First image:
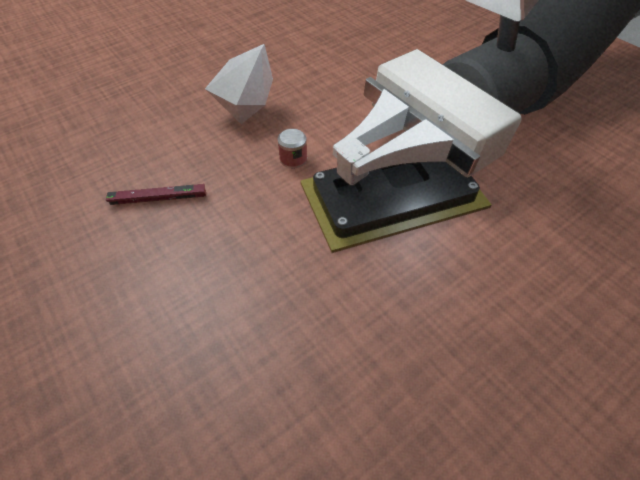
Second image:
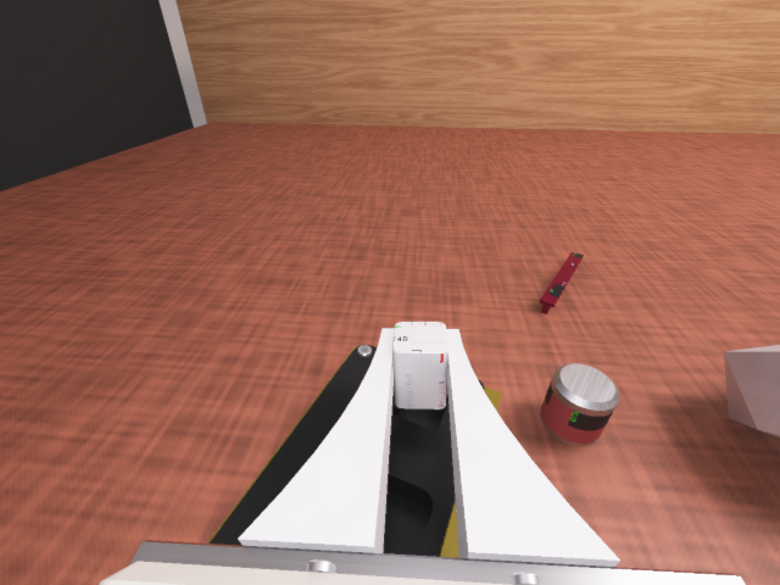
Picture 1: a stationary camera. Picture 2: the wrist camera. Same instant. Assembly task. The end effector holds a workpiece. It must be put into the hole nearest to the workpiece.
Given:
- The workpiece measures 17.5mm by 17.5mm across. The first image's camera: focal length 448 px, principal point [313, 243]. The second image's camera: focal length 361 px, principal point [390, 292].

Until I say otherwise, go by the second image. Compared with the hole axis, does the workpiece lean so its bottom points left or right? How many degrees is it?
3 degrees right
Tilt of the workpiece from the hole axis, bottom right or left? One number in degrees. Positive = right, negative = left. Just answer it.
+3
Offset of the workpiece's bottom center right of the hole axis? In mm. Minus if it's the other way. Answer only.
-1
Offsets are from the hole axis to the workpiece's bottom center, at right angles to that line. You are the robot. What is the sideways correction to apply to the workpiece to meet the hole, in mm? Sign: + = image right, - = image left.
+1 mm
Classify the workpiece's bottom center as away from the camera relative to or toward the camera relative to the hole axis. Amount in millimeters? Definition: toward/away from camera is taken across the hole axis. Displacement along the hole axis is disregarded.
3 mm toward
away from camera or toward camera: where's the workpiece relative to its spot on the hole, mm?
toward camera, 3 mm
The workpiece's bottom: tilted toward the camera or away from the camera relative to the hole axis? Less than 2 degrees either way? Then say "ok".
toward
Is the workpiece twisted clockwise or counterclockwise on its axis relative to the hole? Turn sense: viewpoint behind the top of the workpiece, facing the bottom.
counterclockwise
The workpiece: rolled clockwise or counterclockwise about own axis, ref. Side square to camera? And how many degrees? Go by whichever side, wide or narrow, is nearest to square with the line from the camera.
0 degrees
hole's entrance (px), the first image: [347, 185]
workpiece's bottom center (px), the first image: [352, 173]
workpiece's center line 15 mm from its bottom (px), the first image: [352, 159]
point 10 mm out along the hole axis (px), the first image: [348, 175]
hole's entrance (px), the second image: [421, 403]
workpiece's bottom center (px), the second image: [420, 391]
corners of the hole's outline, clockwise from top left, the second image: [407, 380], [451, 394], [437, 431], [390, 414]
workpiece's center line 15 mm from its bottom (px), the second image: [420, 357]
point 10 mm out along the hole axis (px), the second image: [423, 386]
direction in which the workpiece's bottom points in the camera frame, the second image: [0.04, 0.88, 0.47]
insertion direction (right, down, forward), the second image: [-0.01, 0.83, 0.56]
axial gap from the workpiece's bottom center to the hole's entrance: 11 mm
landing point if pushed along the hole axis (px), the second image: [418, 411]
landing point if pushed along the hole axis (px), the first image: [352, 183]
